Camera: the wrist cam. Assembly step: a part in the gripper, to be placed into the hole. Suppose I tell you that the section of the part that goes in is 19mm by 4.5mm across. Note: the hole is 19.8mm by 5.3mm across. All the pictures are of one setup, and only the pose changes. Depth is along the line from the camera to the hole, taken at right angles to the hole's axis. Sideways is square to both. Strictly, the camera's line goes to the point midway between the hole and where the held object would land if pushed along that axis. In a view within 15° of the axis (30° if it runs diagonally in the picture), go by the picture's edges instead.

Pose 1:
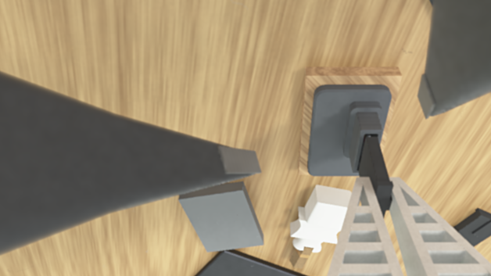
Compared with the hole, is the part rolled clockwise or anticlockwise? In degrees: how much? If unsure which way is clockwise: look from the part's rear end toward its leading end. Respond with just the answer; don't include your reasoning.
0 degrees
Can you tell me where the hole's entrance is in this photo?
(367, 153)
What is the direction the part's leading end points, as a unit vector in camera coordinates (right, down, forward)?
[0.00, -0.67, 0.74]

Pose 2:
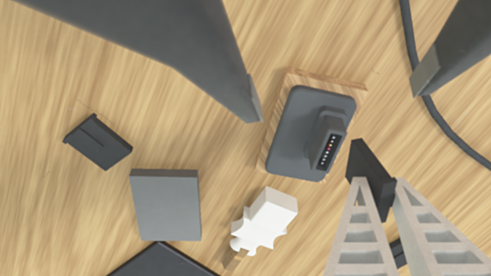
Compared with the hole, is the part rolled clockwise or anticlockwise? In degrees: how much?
Anticlockwise, 15 degrees
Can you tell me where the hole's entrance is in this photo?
(328, 152)
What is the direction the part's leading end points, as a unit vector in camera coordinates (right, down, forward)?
[-0.29, -0.61, 0.74]

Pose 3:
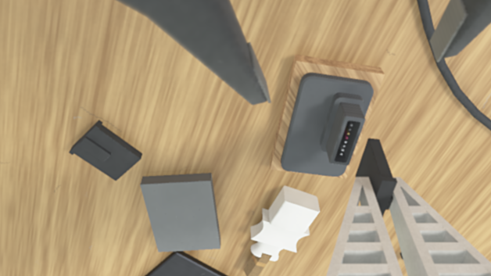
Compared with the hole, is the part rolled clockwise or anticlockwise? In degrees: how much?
Anticlockwise, 3 degrees
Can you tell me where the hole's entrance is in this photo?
(347, 142)
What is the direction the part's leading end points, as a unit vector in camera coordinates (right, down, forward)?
[0.00, -0.59, 0.80]

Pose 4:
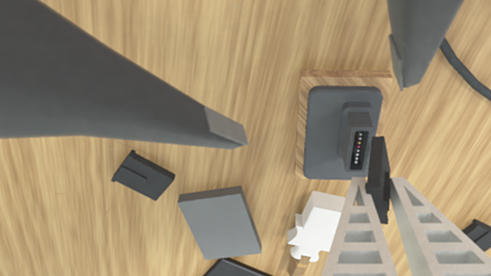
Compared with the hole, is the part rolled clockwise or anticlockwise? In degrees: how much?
Anticlockwise, 17 degrees
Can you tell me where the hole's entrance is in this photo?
(359, 151)
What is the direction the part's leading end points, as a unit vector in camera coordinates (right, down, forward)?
[0.24, -0.71, 0.66]

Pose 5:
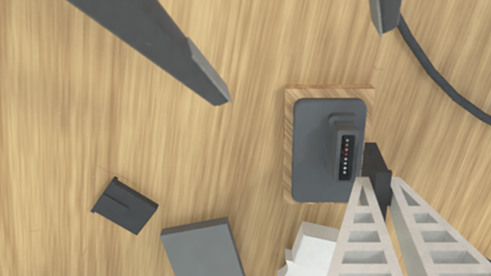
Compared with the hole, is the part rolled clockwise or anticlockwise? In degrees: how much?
0 degrees
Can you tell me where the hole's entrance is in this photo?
(346, 158)
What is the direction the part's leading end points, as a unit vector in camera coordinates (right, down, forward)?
[0.04, -0.43, 0.90]

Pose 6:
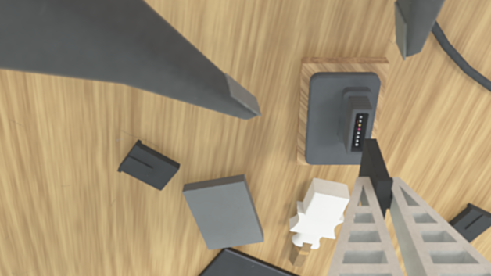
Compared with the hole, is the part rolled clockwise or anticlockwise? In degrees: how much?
0 degrees
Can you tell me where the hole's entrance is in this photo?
(359, 133)
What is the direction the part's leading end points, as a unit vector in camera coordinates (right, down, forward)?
[0.00, -0.59, 0.80]

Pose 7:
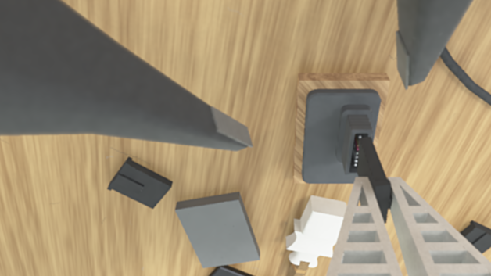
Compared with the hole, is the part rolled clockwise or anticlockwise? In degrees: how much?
Anticlockwise, 6 degrees
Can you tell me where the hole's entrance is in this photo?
(358, 153)
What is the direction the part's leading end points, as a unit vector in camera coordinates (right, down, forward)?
[-0.07, -0.66, 0.75]

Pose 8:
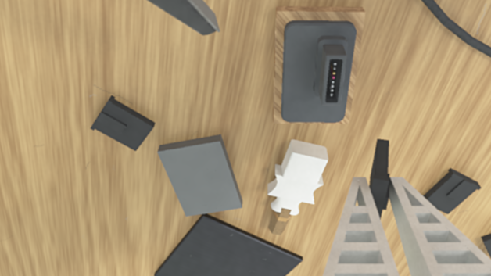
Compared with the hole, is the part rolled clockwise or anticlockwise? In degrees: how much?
Anticlockwise, 1 degree
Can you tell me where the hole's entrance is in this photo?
(333, 81)
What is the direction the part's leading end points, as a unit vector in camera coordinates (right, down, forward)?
[0.25, -0.57, 0.79]
